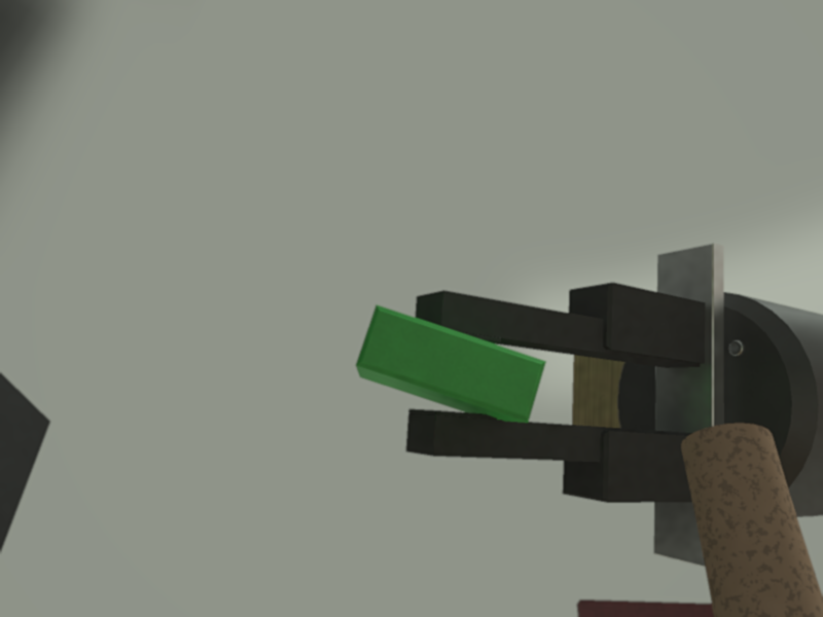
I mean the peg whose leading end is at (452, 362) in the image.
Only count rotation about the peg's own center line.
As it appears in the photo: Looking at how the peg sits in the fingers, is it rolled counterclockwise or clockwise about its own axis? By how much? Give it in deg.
14° clockwise

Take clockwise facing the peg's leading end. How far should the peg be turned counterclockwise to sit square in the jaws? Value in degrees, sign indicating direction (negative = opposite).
14
